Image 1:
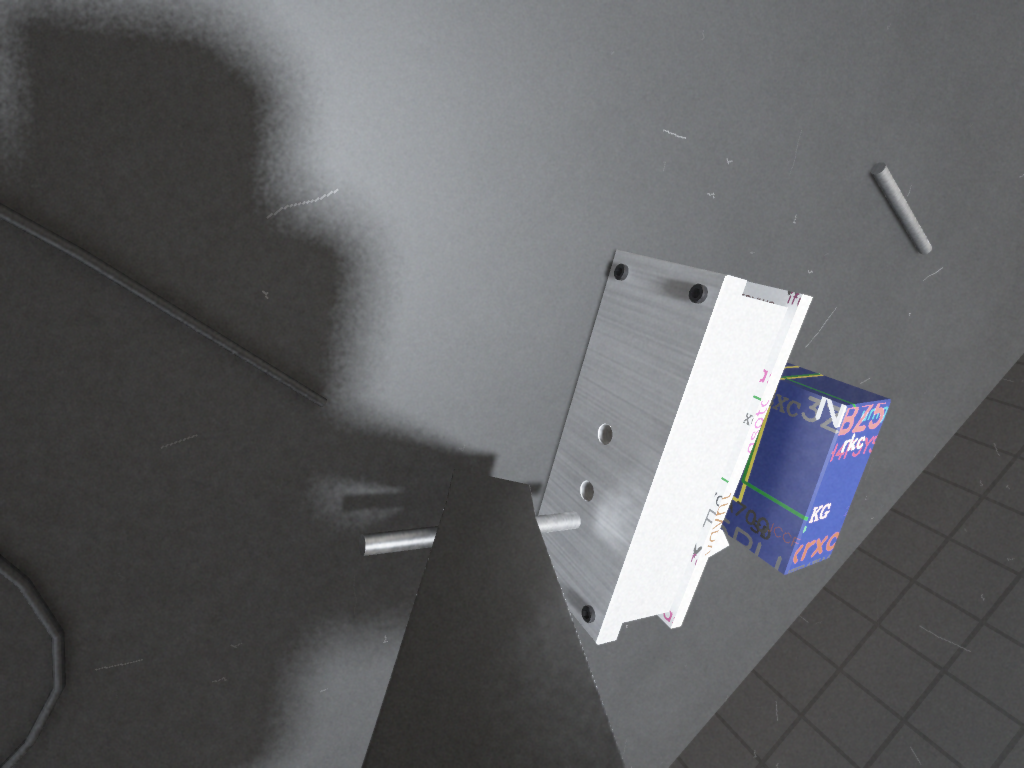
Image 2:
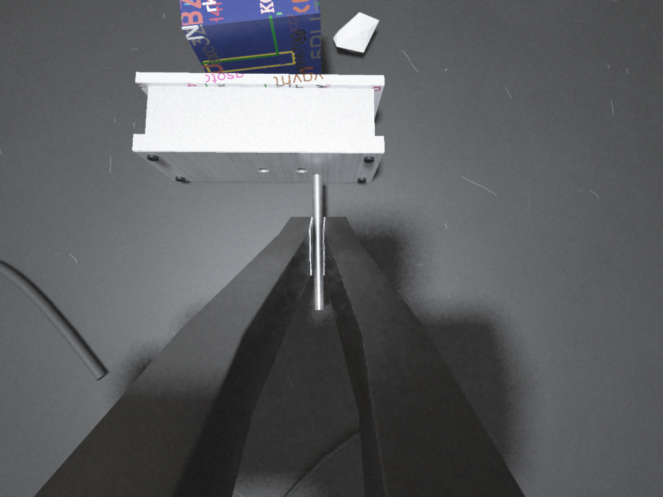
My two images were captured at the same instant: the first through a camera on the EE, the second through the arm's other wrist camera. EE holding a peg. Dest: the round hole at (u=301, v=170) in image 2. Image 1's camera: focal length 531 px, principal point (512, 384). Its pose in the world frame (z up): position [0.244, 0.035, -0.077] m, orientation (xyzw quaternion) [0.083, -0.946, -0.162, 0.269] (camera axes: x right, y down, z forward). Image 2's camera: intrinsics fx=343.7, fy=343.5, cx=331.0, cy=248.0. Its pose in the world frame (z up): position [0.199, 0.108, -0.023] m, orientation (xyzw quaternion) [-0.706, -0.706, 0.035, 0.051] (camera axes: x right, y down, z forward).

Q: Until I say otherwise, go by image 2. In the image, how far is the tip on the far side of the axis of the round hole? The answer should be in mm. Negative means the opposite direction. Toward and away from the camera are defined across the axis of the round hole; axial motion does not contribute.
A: -3.0
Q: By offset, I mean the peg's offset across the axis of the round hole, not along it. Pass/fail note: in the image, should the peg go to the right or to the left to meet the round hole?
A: To the left
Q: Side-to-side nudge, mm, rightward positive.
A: -7.3 mm
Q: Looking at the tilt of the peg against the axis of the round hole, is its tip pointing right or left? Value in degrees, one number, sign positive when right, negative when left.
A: -1
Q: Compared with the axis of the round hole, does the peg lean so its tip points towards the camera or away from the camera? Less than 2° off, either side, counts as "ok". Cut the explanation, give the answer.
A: ok
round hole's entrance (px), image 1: (586, 491)
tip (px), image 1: (575, 520)
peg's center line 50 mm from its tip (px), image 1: (403, 540)
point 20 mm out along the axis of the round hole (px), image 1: (528, 494)
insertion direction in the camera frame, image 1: [0.84, 0.07, 0.54]
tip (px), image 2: (317, 176)
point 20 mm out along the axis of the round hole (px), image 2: (300, 212)
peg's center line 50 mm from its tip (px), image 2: (319, 287)
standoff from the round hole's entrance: 3.7 mm
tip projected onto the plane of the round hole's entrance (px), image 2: (317, 168)
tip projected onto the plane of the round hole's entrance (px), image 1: (585, 519)
